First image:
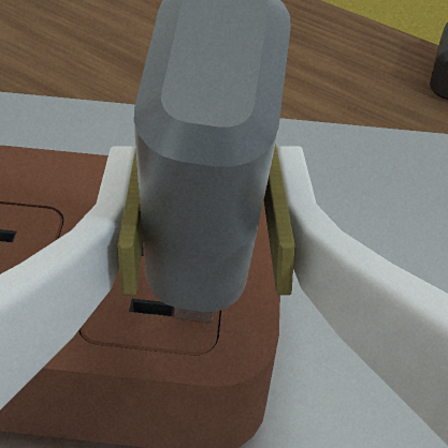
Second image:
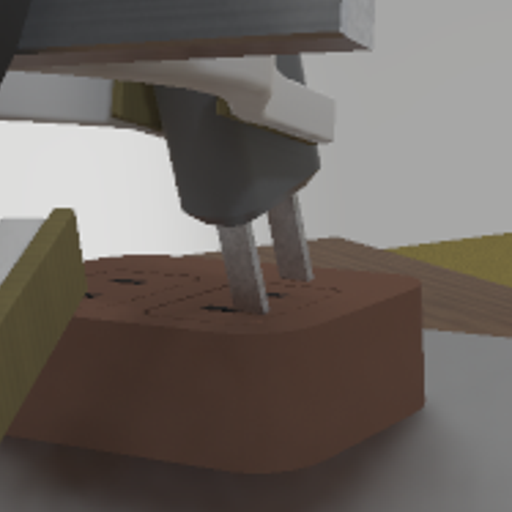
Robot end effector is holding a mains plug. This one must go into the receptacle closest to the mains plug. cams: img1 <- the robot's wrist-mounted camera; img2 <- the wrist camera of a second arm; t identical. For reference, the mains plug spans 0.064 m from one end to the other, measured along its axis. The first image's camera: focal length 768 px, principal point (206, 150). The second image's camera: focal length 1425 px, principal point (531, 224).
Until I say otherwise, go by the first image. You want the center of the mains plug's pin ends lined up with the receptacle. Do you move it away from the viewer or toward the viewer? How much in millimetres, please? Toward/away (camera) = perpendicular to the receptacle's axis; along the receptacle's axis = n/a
Away, 2.2 mm
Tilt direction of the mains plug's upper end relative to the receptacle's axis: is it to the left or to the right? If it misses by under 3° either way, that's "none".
none
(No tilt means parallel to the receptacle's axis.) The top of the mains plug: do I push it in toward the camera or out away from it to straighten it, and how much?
Out away from the camera, 15 degrees
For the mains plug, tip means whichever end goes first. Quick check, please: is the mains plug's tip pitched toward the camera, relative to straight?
No
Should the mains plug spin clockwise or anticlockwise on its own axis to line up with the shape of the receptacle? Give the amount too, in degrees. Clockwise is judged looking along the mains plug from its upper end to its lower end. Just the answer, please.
Anticlockwise, 2°
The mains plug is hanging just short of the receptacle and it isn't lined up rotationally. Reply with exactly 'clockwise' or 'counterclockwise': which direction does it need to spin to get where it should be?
counterclockwise
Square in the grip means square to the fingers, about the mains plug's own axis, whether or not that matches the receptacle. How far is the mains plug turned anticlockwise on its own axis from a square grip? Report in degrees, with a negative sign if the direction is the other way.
-8
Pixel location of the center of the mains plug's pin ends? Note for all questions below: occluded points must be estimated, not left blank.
(199, 282)
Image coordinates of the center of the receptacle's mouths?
(157, 278)
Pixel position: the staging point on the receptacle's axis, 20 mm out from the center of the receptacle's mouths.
(157, 202)
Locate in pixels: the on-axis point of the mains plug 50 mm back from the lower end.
(211, 122)
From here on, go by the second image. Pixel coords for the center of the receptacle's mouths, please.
(244, 301)
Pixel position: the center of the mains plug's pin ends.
(275, 295)
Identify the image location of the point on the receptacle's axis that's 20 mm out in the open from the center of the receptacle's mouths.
(238, 188)
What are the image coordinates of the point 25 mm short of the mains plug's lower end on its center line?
(247, 160)
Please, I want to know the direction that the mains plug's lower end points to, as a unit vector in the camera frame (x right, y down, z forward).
[0.11, 0.91, 0.40]
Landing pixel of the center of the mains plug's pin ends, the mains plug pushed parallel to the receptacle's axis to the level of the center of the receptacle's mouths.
(275, 306)
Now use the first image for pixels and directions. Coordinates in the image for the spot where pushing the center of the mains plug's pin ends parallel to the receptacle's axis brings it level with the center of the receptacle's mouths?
(198, 289)
